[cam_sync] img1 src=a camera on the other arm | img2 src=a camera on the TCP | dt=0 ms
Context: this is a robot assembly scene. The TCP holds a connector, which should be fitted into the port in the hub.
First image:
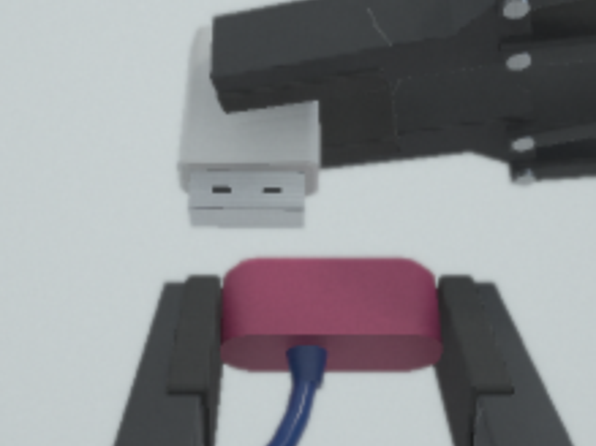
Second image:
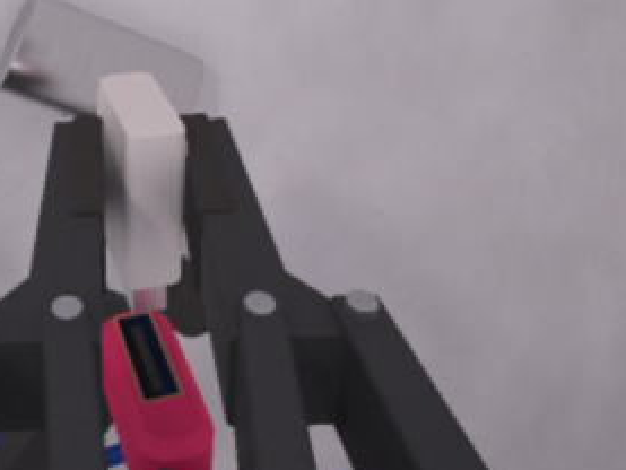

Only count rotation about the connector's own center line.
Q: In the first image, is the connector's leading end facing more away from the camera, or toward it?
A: toward
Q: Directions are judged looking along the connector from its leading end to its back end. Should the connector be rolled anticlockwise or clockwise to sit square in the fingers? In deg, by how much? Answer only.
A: 13° anticlockwise
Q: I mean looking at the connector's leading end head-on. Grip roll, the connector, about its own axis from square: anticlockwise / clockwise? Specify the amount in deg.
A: 13° clockwise
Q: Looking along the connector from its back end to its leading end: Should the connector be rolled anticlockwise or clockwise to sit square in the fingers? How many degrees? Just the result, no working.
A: 13° clockwise
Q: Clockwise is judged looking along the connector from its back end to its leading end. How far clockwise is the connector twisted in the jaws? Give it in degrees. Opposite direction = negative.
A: -13
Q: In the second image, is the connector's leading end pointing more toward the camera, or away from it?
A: away
